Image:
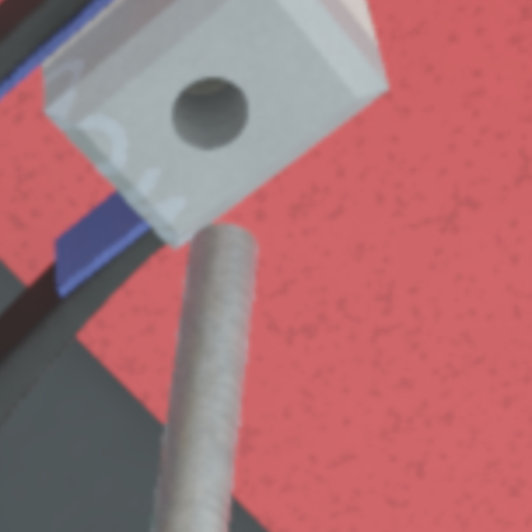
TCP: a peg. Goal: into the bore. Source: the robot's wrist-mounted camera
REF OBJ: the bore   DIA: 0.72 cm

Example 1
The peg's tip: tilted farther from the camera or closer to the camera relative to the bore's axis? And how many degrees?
14.4° closer
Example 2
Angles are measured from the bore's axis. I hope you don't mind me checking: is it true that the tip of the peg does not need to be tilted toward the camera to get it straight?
Yes
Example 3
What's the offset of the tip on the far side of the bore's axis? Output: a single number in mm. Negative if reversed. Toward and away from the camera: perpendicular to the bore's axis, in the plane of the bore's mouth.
-1.2
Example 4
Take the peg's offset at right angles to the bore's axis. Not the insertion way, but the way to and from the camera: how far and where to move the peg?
1.2 mm farther from the camera
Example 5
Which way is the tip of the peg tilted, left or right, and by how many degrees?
Right, 10.8 degrees
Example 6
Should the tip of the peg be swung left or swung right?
It should be swung left.
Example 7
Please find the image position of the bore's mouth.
(210, 113)
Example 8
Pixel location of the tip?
(223, 248)
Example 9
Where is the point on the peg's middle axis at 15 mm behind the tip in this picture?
(206, 389)
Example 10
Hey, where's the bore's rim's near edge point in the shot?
(205, 77)
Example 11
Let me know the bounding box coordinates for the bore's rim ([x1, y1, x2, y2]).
[171, 77, 249, 149]
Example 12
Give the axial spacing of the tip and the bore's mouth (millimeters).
25.2
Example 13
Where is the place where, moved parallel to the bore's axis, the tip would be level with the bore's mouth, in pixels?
(204, 103)
